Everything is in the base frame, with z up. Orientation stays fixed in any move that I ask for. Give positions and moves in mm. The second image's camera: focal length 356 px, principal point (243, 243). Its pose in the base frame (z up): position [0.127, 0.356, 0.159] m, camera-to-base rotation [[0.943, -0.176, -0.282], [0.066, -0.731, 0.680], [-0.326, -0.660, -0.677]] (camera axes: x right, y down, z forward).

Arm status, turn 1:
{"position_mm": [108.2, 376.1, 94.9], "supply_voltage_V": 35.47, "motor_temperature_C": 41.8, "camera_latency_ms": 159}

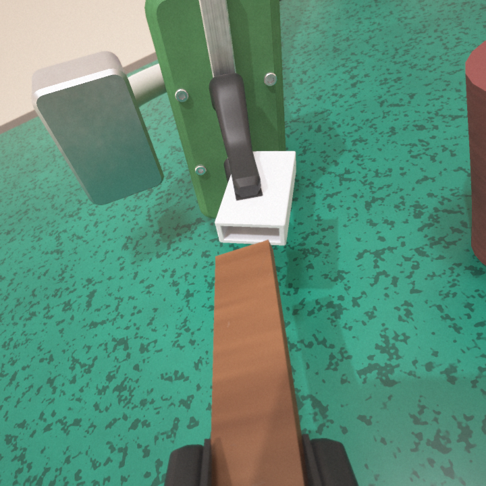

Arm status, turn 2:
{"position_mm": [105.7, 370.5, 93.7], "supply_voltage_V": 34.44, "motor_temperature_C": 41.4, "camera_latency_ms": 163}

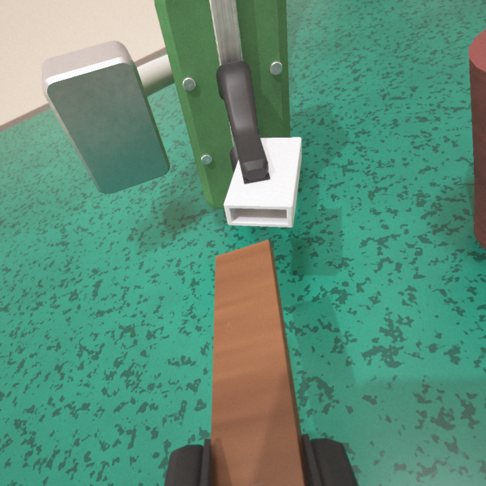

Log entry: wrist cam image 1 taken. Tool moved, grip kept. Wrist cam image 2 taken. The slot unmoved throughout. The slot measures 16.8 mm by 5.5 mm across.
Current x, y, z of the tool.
[105.7, 370.5, 93.7]

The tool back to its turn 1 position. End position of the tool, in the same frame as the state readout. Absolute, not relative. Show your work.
Now at [105.7, 370.5, 93.7]
Move by [2.5, 5.6, 1.2]
x: 105.7 + 2.5 = 108.2
y: 370.5 + 5.6 = 376.1
z: 93.7 + 1.2 = 94.9
Answer: [108.2, 376.1, 94.9]

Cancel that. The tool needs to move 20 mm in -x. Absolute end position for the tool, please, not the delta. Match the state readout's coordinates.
[85.7, 370.5, 93.7]
